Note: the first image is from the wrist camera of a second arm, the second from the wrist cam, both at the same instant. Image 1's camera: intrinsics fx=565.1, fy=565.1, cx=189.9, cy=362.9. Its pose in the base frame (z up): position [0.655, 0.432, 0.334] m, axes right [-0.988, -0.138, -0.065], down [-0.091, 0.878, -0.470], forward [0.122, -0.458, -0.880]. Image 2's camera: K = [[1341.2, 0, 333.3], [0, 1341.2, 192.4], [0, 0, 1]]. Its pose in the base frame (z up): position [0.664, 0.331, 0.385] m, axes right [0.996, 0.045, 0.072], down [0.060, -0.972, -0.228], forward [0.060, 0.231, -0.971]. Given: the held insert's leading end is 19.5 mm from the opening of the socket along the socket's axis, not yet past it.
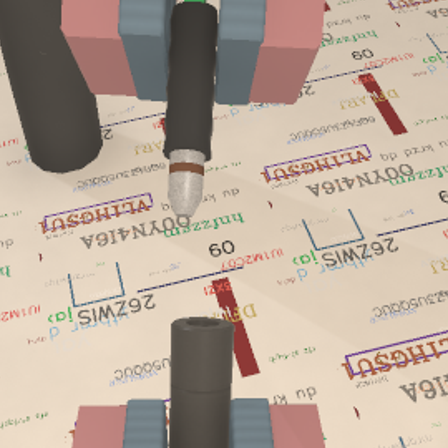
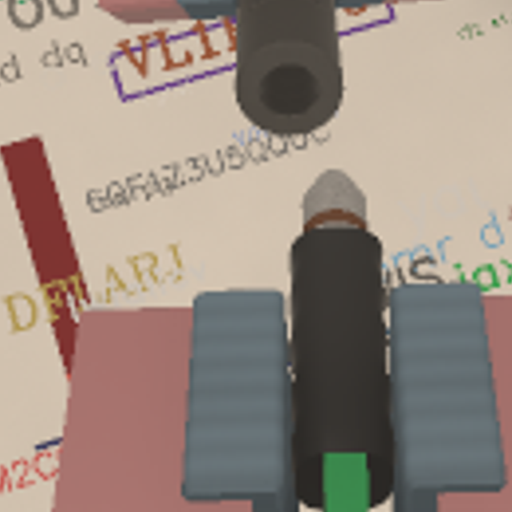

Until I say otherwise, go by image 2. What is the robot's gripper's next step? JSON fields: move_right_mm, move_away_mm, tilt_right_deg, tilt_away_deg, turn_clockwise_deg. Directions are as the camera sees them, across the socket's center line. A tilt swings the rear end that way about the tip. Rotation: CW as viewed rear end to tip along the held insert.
{"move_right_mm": -4.0, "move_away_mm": 0.5, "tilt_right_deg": 2, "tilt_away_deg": -12, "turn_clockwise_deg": 0}
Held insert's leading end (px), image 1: (183, 215)
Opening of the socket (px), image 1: (202, 322)
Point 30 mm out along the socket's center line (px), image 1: (208, 154)
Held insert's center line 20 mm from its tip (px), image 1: (190, 100)
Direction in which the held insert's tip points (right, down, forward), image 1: [-0.06, 1.00, 0.07]
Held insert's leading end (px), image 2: (333, 180)
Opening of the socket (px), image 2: (289, 91)
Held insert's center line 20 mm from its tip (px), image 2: (339, 340)
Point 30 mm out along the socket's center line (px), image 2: (295, 249)
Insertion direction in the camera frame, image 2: [-0.05, -0.55, 0.83]
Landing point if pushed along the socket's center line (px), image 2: (325, 85)
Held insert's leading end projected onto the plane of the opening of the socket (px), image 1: (181, 322)
